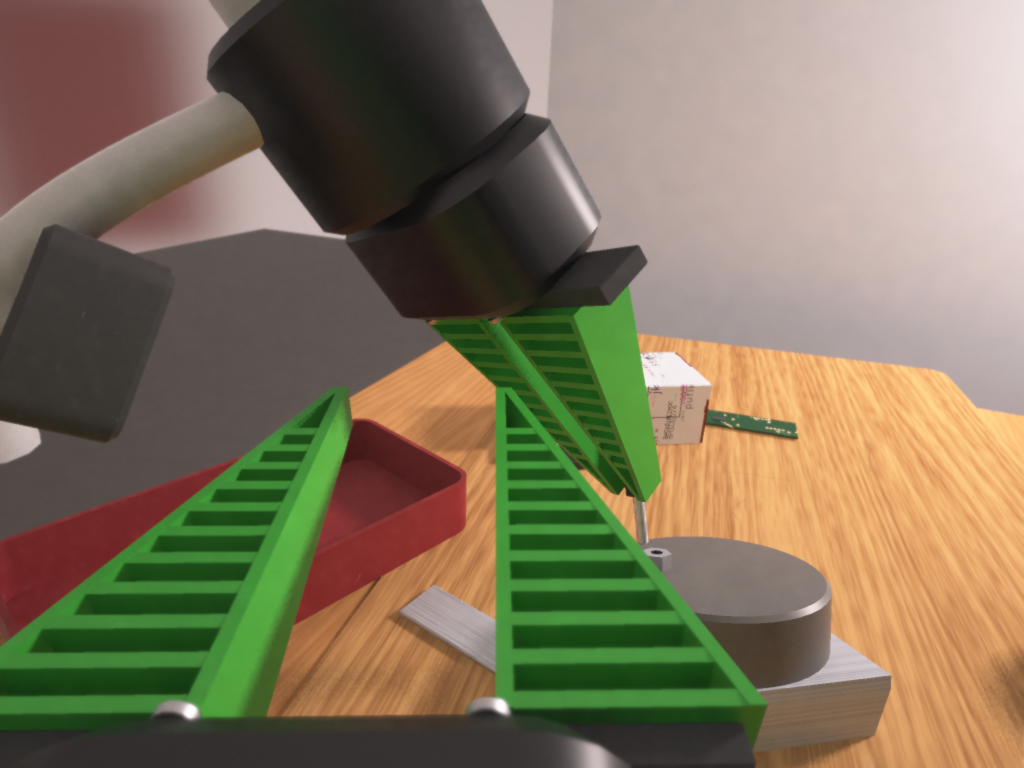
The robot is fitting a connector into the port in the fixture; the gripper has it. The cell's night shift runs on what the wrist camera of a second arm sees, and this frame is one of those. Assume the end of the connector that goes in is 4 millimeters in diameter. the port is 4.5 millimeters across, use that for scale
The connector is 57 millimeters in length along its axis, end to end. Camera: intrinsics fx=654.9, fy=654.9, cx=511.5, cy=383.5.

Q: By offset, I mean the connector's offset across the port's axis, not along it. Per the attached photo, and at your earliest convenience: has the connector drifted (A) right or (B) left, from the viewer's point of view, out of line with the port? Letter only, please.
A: B
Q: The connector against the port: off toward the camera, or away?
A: toward the camera
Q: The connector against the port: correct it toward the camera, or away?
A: away
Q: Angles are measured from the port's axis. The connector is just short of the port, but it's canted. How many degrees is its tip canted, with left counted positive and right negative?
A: -6°
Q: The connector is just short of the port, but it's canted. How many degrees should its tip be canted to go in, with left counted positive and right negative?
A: +6°
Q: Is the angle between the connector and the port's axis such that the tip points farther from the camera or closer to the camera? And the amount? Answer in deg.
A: 3° closer
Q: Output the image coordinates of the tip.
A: [643, 543]
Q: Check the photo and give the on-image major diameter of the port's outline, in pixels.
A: 12
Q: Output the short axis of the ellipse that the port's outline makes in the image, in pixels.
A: 4
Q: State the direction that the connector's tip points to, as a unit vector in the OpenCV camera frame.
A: [0.11, 0.99, 0.01]
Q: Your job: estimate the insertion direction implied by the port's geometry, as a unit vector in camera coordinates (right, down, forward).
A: [0.02, 1.00, 0.09]
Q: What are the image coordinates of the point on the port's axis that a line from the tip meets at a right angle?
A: [656, 539]
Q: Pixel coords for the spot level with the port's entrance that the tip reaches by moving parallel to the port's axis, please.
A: [642, 556]
